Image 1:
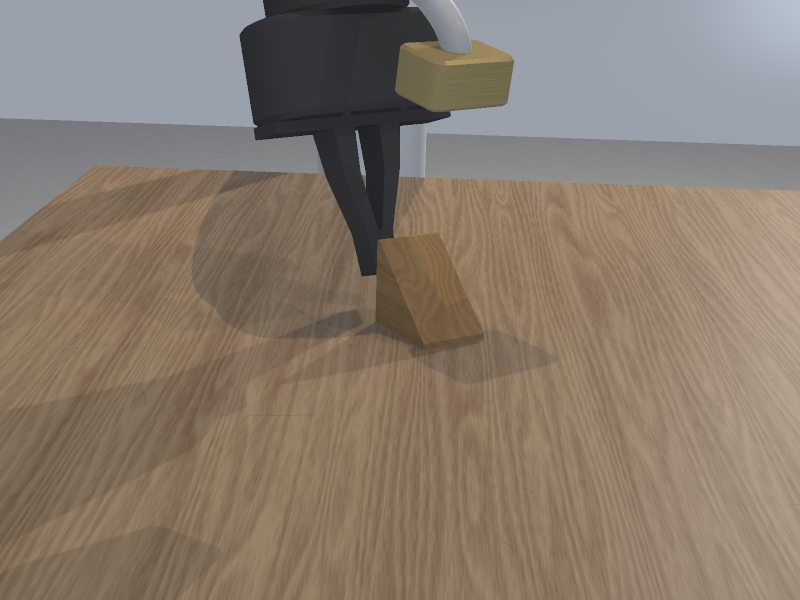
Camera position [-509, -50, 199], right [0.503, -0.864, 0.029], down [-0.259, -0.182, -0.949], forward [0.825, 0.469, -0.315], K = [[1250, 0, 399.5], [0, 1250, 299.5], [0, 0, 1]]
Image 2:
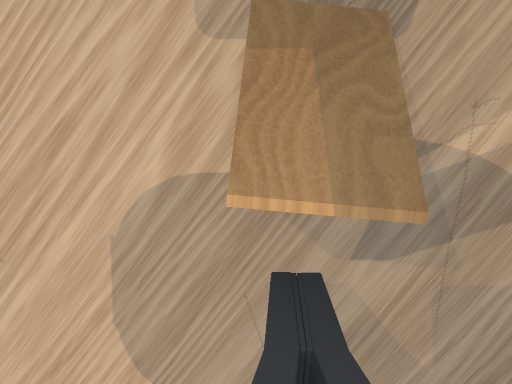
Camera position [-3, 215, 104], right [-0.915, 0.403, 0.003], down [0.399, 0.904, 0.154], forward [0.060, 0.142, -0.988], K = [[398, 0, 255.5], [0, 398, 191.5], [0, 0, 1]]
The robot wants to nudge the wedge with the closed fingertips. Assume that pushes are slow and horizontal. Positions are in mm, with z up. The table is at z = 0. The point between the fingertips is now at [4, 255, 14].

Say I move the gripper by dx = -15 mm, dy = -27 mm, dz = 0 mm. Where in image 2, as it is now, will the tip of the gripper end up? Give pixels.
[308, 171]

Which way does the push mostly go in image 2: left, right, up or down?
up

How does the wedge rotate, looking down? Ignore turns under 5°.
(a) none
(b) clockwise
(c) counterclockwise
a
